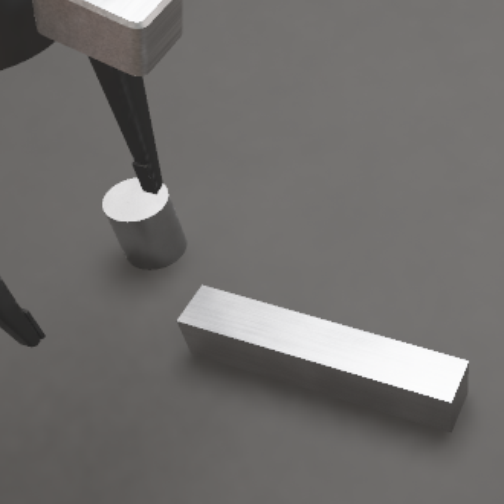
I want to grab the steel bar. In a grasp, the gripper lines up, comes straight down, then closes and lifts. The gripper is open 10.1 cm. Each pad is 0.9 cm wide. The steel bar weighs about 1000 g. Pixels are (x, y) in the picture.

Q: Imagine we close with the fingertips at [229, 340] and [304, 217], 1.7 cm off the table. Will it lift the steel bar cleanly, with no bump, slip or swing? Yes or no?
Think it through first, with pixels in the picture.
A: Way in: a finger hits the steel bar at [229, 330].
Answer: No
